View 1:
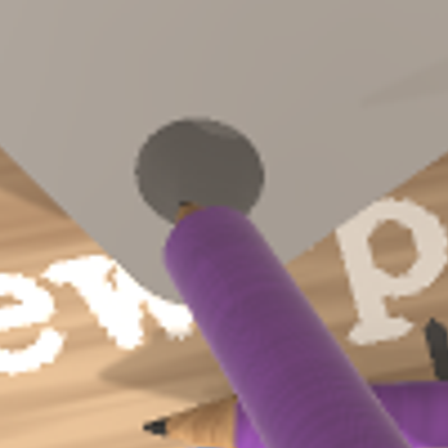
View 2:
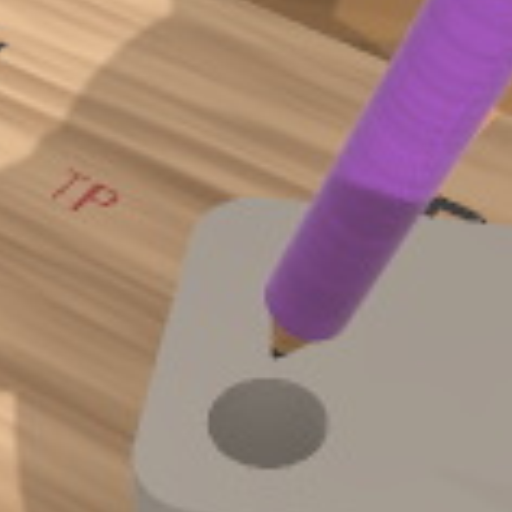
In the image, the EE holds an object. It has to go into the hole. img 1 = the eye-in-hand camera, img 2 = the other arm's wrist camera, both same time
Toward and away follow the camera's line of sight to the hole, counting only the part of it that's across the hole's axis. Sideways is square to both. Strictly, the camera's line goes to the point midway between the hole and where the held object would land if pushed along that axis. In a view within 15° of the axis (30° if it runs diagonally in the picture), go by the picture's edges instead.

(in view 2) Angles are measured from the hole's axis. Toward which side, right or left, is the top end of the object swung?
right

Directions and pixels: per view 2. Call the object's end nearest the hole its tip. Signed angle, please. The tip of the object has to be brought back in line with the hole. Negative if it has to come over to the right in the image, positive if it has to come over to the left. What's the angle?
-15.7°

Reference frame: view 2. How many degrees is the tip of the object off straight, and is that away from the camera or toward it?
14.7°, away from the camera

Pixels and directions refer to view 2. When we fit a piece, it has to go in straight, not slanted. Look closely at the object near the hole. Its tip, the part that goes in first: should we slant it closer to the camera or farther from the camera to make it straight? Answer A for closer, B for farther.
A

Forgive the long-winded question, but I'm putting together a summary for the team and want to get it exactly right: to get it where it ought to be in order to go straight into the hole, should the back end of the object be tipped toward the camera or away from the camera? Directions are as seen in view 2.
Away

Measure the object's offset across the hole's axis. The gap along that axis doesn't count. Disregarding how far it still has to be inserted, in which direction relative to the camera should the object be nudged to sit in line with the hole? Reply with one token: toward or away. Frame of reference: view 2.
toward
